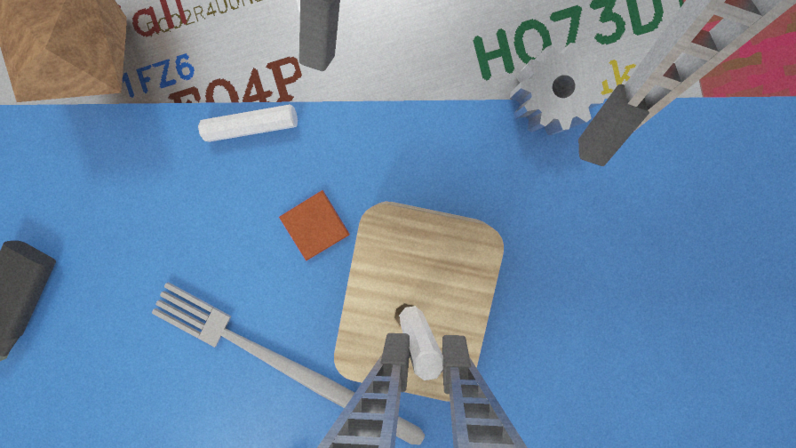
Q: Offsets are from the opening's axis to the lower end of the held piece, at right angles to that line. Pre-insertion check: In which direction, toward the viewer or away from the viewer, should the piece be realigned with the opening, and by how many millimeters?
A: Away from the viewer, 1 mm
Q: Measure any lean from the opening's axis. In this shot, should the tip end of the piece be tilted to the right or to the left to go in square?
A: It should be tilted to the right.
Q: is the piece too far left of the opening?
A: no
